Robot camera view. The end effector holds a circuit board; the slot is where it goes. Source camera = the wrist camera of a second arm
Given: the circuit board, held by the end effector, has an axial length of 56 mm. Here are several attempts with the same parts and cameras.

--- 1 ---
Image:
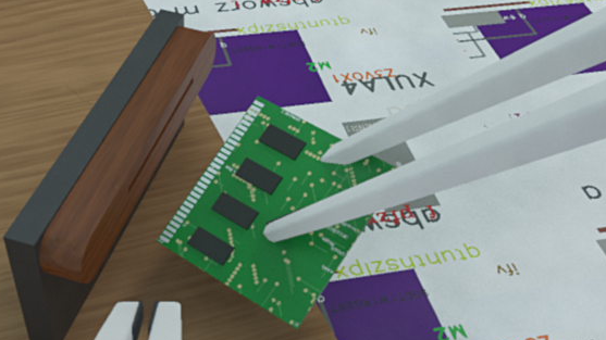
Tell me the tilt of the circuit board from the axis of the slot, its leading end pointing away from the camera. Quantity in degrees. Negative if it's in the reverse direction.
13
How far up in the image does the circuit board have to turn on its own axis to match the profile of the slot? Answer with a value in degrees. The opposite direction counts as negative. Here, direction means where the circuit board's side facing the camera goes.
27
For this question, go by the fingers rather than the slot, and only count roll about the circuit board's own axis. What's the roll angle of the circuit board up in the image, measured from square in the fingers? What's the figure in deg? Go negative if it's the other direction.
-28
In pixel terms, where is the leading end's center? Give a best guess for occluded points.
(207,168)
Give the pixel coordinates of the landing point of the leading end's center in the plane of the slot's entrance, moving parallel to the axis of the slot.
(157,155)
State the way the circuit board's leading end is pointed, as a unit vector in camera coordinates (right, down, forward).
[-0.80, -0.50, 0.33]

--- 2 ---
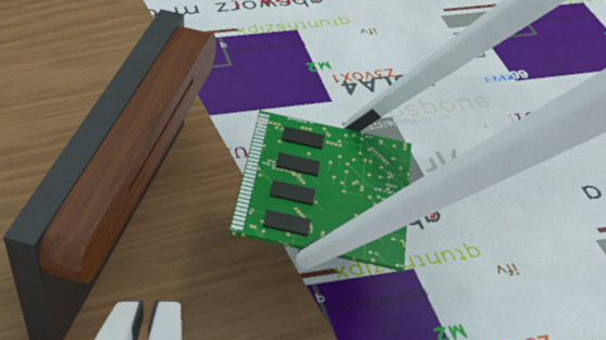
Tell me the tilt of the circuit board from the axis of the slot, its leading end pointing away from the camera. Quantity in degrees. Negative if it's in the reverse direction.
-9
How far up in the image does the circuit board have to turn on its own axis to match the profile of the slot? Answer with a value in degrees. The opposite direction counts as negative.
0
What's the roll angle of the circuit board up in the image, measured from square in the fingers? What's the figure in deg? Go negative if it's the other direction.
0
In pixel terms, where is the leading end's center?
(244,167)
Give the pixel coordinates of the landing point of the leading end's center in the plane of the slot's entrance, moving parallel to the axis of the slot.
(163,147)
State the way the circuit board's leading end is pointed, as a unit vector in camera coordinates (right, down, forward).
[-0.98, -0.22, 0.01]

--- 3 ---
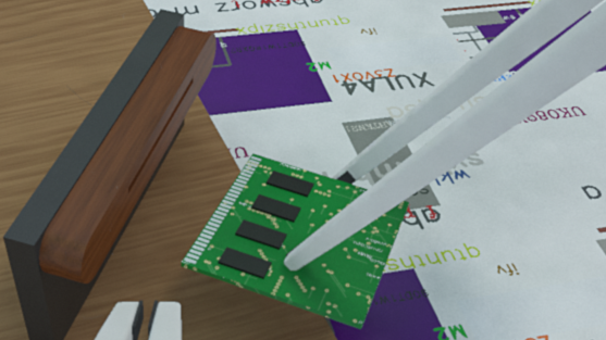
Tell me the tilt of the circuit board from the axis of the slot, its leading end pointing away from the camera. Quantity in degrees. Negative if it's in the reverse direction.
3
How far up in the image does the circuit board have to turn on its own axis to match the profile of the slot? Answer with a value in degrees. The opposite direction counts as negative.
-5
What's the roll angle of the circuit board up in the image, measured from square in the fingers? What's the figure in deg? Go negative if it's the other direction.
-13
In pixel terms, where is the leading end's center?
(219,205)
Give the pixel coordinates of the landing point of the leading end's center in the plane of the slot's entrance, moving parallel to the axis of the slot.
(141,185)
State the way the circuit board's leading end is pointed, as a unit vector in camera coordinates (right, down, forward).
[-0.93, -0.32, 0.20]

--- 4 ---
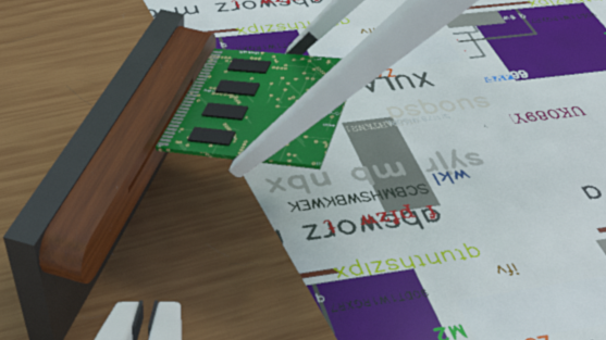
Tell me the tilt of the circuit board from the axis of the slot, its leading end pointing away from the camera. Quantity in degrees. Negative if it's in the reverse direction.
7
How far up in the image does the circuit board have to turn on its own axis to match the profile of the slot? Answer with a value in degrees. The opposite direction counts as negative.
0
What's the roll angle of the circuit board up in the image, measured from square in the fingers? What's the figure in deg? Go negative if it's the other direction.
0
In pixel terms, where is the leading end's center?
(186,96)
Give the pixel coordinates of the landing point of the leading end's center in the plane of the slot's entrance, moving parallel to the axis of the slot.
(185,96)
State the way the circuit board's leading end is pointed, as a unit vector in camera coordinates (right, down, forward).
[-0.94, -0.15, 0.29]

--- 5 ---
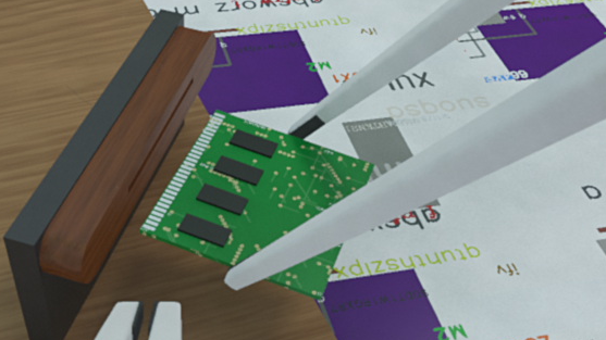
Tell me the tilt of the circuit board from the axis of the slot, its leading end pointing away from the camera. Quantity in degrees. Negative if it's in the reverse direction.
-1
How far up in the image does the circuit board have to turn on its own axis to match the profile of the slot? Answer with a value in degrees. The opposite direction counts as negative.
0
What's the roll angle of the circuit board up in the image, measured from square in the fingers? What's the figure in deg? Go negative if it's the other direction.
0
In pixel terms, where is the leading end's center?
(180,166)
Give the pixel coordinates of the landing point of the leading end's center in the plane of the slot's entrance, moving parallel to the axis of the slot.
(140,156)
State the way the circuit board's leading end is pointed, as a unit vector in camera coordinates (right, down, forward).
[-0.93, -0.35, 0.13]

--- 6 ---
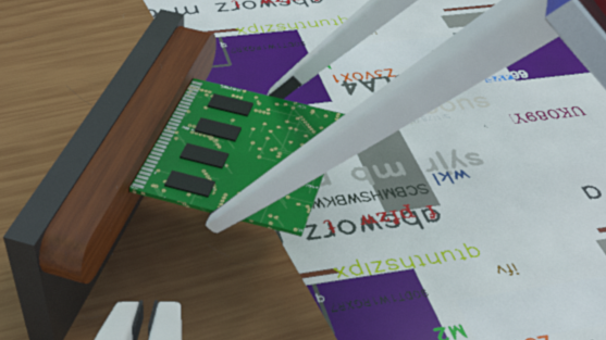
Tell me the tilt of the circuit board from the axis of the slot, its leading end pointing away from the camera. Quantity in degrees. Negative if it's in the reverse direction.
0
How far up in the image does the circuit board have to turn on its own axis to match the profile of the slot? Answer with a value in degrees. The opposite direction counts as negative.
0
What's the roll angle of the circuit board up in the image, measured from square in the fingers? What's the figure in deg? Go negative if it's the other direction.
0
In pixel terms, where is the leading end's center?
(163,131)
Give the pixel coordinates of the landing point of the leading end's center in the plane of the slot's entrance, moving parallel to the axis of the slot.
(163,131)
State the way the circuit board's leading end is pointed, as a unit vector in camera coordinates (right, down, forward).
[-0.95, -0.26, 0.16]

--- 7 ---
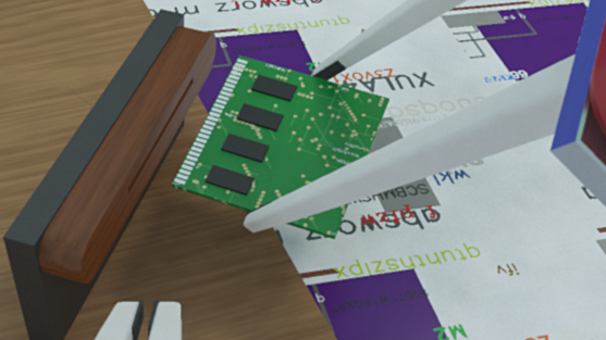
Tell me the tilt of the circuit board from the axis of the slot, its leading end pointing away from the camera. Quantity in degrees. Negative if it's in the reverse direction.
2
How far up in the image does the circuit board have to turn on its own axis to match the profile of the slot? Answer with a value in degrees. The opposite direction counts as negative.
12
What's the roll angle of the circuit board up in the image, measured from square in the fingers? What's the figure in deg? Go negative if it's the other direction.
0
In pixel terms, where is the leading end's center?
(206,118)
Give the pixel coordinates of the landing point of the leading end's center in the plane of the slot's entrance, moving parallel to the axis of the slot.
(175,110)
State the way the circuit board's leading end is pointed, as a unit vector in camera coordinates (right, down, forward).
[-0.93, -0.32, 0.18]

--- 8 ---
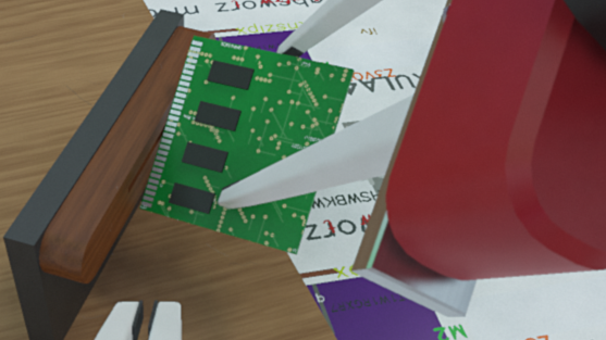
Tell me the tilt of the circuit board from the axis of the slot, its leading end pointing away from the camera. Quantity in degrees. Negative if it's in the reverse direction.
10
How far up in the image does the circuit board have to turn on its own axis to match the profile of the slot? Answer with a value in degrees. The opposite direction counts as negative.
38
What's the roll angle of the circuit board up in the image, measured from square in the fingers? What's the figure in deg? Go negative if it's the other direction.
-11
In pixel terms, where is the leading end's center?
(167,122)
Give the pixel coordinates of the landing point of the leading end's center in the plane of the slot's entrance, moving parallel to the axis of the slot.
(163,121)
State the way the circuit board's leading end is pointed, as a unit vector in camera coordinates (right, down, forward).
[-0.90, -0.28, 0.32]
